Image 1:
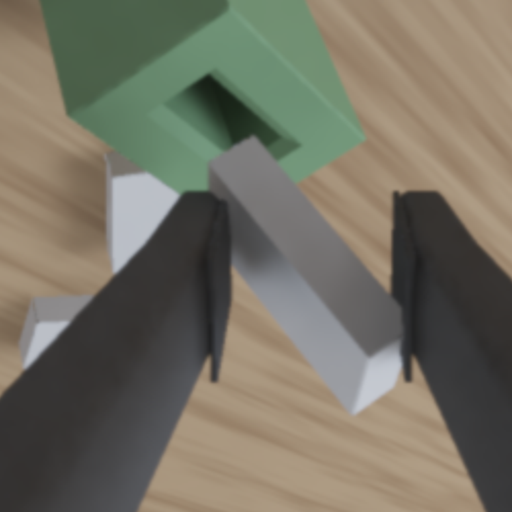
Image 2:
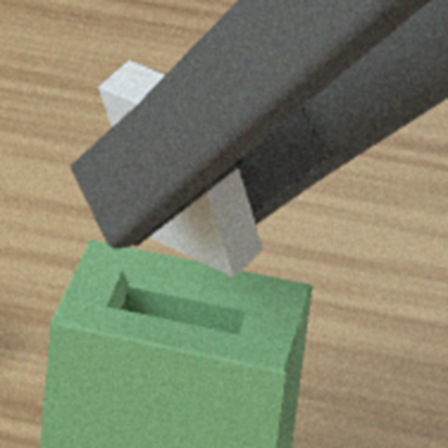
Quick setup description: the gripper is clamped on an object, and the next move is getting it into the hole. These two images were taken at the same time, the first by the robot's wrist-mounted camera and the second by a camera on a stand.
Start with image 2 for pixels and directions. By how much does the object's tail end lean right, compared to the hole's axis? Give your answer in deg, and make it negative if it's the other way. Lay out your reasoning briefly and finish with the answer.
Tip at (206, 244)
10 mm back along its center line: (190, 195)
If it were straight, that would be at (212, 187)
The difference has a component of 21.7 px left
At about 6.84 px/mm, that's 21.7 / 6.84 = 3.2 mm
Its tail end leans asin(3.2 / 10) = 19° that way, so its tip points right
=> -19
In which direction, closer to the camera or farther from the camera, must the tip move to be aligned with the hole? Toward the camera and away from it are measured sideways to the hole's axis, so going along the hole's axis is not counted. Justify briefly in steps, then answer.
Image 2: tip at (206, 244), hole at (183, 302)
Image 1: tip at (229, 186), hole at (228, 130)
Let g be the gap along the axis, d the offset away from image 2's camera, and s the offset to the right in image 2
s ≈ 2.4 mm
In image 2 it looks 8.8 mm out along the axis: 0.83 g + 0.55 d = 8.8
In image 1 it looks -2.1 mm across the axis (right is positive): -0.87 d - 0.5 s = -2.1
Solving: g = 9.9 mm, d = 1.0 mm
=> Closer
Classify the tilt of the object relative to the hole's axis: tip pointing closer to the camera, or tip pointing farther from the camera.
Farther
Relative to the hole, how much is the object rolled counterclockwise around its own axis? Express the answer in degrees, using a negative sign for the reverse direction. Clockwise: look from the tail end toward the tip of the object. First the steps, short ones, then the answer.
Across its tip, its midline runs from (191, 258) to (221, 231)
Matched to the hole, that would run from (202, 260) to (210, 229)
So it's rolled about 32° clockwise
=> -32
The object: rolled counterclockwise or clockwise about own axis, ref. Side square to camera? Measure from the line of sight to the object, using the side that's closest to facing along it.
Counterclockwise
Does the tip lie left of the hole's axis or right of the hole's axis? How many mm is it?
2.4 mm right
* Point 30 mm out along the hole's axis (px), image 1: (294, 321)
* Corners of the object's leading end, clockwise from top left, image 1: (206, 161), (253, 134), (249, 209), (207, 234)
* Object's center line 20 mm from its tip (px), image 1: (327, 306)
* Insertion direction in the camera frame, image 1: [-0.29, -0.76, 0.58]
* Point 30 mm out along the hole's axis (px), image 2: (202, 129)
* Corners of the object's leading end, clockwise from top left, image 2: (150, 238), (179, 212), (263, 250), (234, 278)
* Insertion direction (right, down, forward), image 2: [-0.05, 0.91, 0.41]
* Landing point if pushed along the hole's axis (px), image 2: (200, 300)
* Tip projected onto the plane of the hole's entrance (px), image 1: (209, 128)
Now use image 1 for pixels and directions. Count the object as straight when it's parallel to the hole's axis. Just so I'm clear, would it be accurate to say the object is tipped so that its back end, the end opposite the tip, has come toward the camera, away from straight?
No
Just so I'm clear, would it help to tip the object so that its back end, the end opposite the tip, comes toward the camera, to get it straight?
Yes
